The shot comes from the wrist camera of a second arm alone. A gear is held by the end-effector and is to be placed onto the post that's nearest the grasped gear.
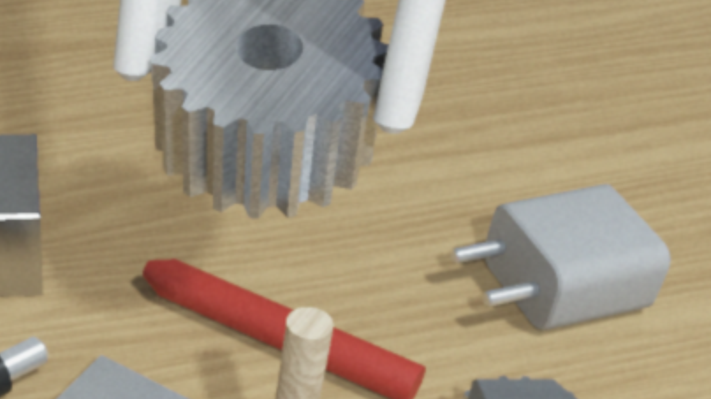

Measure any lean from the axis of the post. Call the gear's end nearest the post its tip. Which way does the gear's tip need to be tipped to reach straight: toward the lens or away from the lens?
Toward the lens, by 11.2°.

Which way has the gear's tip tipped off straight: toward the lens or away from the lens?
Away from the lens, by 11.2°.

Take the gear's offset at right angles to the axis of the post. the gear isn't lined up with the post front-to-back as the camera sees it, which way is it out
forward, toward the camera

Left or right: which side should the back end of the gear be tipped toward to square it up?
Right

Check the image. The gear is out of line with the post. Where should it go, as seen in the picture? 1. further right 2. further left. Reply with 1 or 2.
1

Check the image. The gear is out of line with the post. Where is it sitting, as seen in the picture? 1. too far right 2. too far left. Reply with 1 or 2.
2
